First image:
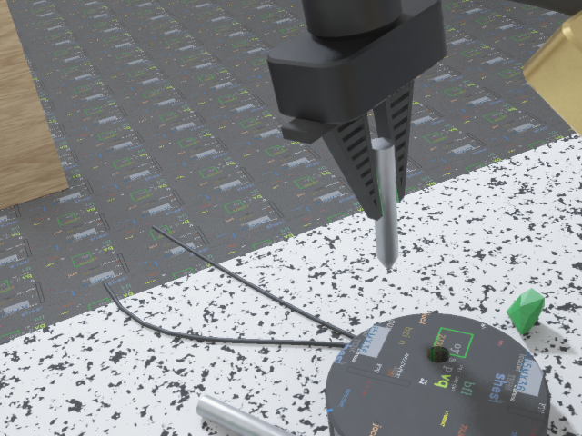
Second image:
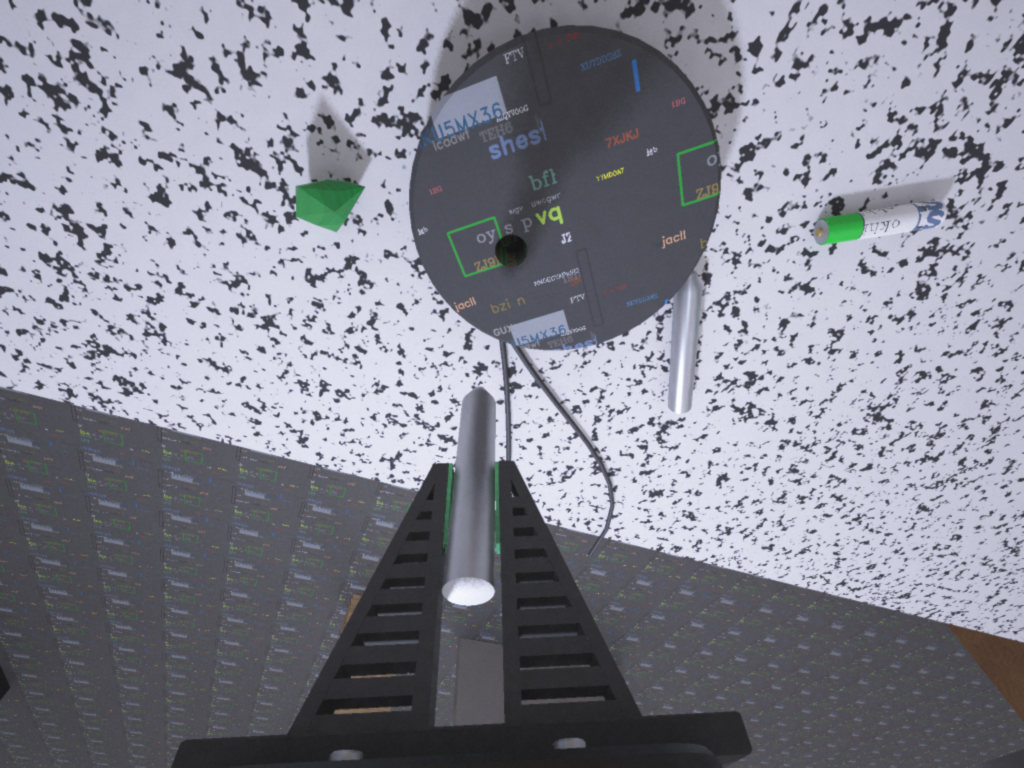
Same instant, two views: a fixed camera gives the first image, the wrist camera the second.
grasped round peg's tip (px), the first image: (388, 265)
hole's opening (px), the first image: (438, 354)
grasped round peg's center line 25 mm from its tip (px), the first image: (386, 226)
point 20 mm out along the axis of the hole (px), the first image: (438, 325)
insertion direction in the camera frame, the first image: [0.12, 0.81, 0.57]
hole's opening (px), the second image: (511, 250)
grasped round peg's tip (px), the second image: (479, 391)
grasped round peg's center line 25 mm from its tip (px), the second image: (476, 441)
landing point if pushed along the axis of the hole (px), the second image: (481, 344)
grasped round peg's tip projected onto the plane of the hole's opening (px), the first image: (390, 311)
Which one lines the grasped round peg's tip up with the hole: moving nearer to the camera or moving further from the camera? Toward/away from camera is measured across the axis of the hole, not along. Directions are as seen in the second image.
nearer
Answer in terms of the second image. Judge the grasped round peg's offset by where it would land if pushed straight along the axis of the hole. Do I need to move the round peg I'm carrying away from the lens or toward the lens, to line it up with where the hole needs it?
I need to move it toward the lens.
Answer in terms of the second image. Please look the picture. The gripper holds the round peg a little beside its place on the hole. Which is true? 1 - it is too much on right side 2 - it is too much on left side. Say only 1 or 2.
2
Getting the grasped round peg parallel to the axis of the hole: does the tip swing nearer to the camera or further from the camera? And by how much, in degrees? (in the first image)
1° further
